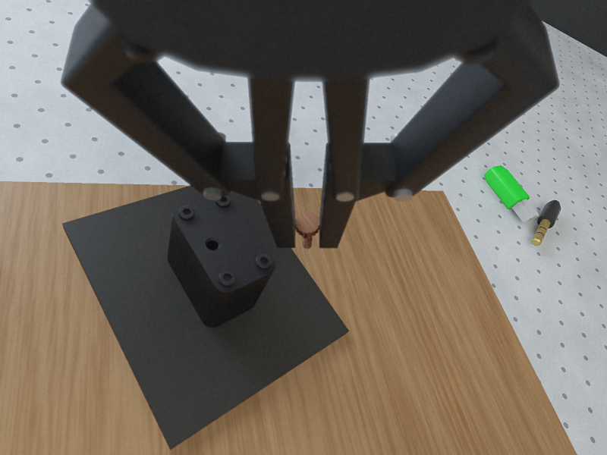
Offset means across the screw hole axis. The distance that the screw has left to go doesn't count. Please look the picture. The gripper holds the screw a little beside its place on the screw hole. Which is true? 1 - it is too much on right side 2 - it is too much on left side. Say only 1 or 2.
1
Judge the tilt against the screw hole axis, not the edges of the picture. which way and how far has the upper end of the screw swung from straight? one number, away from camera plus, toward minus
-14°
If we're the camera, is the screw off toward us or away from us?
away from us
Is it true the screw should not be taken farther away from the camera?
Yes
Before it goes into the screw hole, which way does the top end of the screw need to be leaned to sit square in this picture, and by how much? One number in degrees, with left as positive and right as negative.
-15°
